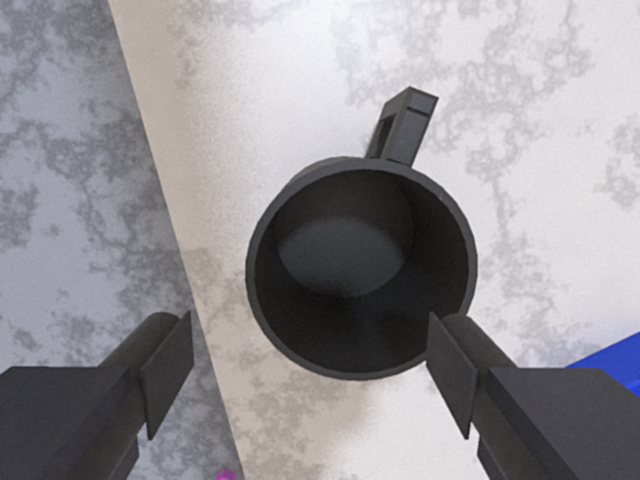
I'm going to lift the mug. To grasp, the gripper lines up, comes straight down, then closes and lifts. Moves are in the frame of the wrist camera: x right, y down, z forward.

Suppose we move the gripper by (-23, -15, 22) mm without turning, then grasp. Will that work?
No.

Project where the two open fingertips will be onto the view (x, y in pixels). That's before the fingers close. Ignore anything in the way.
(151, 279) and (346, 281)

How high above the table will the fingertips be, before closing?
86 mm

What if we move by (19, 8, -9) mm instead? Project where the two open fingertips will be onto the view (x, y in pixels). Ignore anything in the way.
(251, 374) and (505, 374)

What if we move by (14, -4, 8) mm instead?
(244, 319) and (463, 320)
